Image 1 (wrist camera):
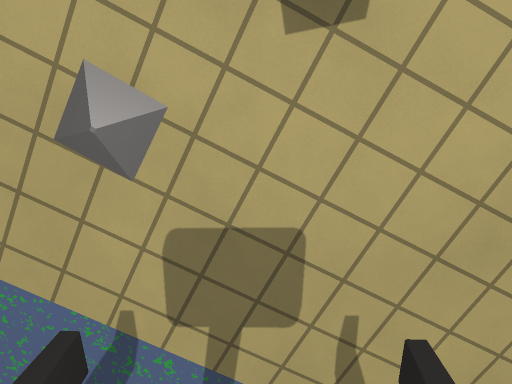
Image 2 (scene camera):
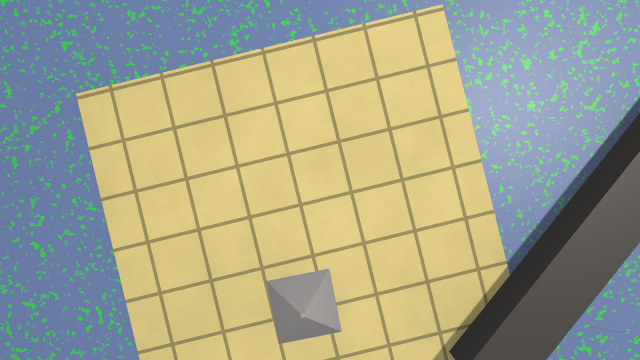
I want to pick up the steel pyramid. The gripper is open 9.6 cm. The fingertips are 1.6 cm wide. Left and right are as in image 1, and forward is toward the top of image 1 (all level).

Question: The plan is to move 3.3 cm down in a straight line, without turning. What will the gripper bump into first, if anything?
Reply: Nothing
